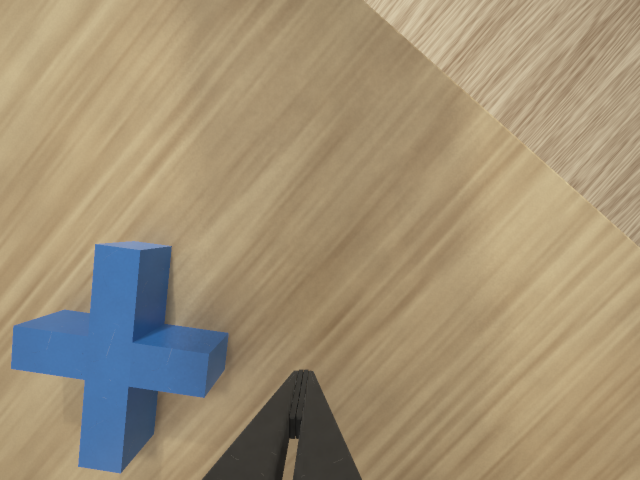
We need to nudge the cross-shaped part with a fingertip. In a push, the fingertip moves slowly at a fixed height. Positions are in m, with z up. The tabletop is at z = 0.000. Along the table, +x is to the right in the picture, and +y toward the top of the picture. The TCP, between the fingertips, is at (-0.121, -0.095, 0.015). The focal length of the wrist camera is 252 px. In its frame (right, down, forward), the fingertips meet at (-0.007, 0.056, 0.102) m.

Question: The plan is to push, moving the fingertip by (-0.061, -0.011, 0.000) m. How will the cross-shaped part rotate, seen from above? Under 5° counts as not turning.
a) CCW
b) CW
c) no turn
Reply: b

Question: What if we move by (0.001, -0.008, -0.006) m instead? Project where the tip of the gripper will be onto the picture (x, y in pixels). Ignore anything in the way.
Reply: (307, 387)
